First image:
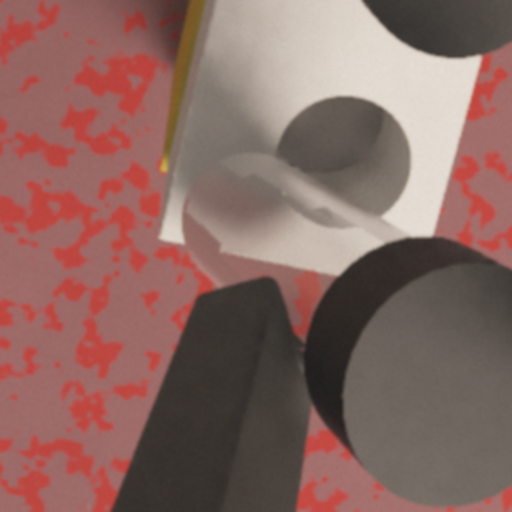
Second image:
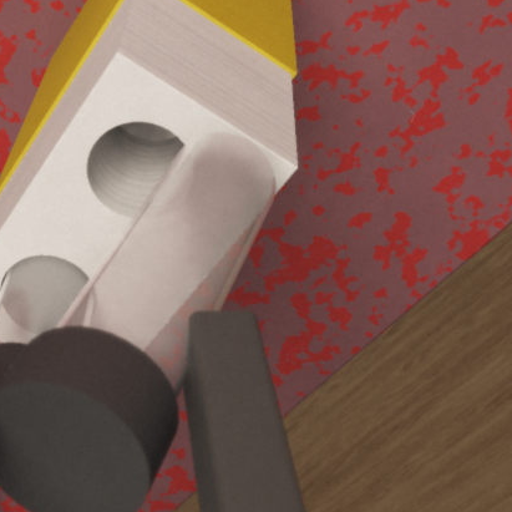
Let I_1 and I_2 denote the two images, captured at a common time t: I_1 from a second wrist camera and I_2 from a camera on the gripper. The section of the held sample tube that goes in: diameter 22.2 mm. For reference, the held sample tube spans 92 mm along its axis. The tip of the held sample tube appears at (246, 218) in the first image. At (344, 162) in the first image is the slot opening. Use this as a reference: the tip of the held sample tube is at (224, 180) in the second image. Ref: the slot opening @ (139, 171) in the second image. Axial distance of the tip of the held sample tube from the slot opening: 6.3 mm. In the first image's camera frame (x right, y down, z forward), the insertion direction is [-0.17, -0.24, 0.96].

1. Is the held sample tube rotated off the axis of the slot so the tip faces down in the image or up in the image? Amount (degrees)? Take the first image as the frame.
Down, 3°
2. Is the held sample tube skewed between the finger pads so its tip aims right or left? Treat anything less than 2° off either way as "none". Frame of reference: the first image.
Left
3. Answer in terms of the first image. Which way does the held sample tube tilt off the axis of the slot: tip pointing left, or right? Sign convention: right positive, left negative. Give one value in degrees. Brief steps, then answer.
Tip at (246, 218)
50 mm back along its center line: (341, 291)
If it were straight, that would be at (258, 320)
The difference has a component of 84.4 px right
At about 7.66 px/mm, that's 84.4 / 7.66 = 11.0 mm
Its rear end leans asin(11.0 / 50) = 13° that way, so its tip points left
Answer: -13
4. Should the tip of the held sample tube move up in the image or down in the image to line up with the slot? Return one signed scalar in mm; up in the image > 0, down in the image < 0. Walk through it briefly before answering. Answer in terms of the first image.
Tip at (246, 218), slot at (344, 162)
Gap along the axis ≈ 6.3 mm
Pushed straight in, it lands at (245, 208)
Its miss has a component of 41.2 px down in the image
Scale that way ≈ 5.72 px/mm
Offset = 41.2 / 5.72 = 7.2 mm
Answer: 7.2
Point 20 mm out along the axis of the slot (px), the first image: (356, 192)
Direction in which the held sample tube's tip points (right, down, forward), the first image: [-0.39, -0.17, 0.91]
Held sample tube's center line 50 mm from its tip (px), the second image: (150, 305)
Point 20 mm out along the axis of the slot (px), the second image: (130, 216)
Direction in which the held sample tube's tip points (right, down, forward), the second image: [0.36, -0.53, 0.76]
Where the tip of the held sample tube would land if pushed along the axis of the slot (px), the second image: (224, 166)
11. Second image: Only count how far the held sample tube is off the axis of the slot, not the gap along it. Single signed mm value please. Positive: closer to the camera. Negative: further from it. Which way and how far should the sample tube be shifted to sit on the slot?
-3.5
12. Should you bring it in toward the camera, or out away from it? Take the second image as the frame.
Out away from it
